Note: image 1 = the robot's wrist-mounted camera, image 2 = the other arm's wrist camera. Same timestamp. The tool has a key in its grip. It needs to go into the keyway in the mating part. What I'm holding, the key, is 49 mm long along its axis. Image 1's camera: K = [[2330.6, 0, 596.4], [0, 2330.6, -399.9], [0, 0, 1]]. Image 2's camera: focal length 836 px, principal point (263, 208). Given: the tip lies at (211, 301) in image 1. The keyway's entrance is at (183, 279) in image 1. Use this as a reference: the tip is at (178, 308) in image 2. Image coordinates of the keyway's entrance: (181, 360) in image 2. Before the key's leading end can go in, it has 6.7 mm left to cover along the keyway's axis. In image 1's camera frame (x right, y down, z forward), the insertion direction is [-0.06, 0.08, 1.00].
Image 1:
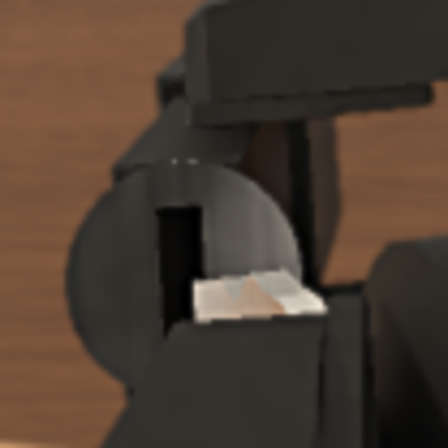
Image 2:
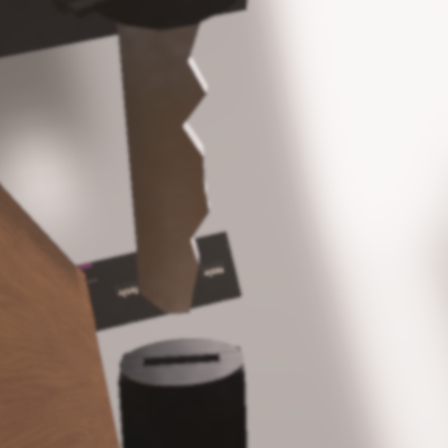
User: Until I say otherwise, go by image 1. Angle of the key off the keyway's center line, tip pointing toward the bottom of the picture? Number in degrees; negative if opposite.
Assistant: 1
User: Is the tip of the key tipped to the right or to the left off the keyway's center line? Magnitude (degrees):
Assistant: left, 20°
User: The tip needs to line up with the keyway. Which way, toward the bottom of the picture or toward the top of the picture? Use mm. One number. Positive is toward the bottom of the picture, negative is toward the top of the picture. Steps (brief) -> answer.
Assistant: Tip at (211, 301), keyway at (183, 279)
Gap along the axis ≈ 6.7 mm
Pushed straight in, it lands at (223, 276)
Its miss has a component of 2.4 px toward the top of the picture
Scale that way ≈ 17.63 px/mm
Offset = 2.4 / 17.63 = 0.1 mm
Answer: 0.1
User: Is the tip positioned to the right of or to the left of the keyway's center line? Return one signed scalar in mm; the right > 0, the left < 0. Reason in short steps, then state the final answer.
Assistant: Tip at (211, 301), keyway at (183, 279)
Gap along the axis ≈ 6.7 mm
Pushed straight in, it lands at (223, 276)
Its miss has a component of 40.8 px to the right
Scale that way ≈ 17.41 px/mm
Offset = 40.8 / 17.41 = 2.3 mm
Answer: 2.3
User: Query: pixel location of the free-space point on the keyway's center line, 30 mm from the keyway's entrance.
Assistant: (103, 417)
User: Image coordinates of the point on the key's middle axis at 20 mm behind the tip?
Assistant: (314, 375)
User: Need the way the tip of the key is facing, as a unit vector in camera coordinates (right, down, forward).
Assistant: [-0.39, 0.10, 0.91]
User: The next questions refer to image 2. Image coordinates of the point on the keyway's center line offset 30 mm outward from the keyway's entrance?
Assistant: (168, 82)
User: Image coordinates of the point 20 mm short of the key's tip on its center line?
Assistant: (168, 136)
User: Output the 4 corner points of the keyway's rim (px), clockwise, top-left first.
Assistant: (143, 358), (219, 353), (220, 362), (142, 367)
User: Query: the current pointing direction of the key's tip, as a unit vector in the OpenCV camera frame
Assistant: [-0.01, 0.85, 0.52]
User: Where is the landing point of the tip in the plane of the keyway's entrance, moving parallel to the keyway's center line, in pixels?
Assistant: (181, 368)
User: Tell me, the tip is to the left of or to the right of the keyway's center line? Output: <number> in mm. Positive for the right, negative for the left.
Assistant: -0.1
